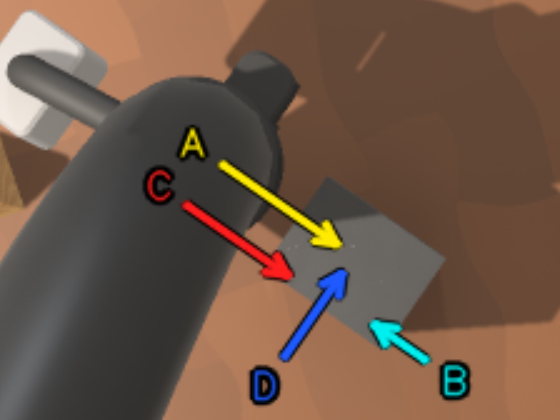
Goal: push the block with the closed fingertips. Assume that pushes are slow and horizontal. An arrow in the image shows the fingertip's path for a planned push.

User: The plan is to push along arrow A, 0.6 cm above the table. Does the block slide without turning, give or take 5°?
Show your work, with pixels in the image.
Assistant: The push goes from (222, 164) to (336, 244).
In the image, it goes mostly right.
The center of mass is at (354, 259). Projected to the push's height, it's at (353, 255).
The push's line passes through the center of mass.
Pushing right, through the center of mass, slides it with almost no turn.
Answer: Yes
